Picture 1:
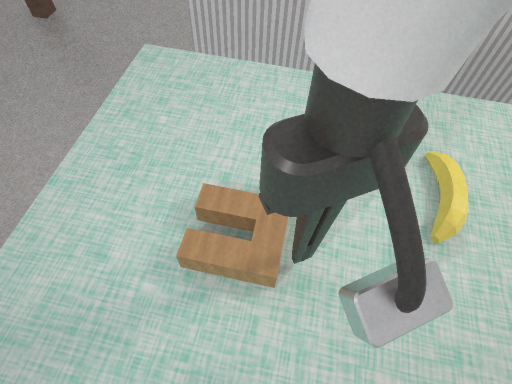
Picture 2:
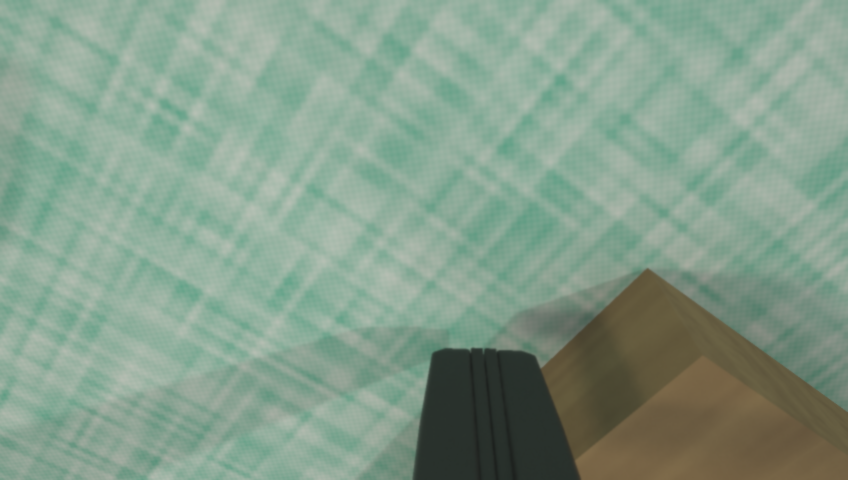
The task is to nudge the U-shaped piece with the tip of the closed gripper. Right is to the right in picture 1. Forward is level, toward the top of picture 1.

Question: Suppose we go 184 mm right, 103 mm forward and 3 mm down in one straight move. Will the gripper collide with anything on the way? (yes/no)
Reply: yes
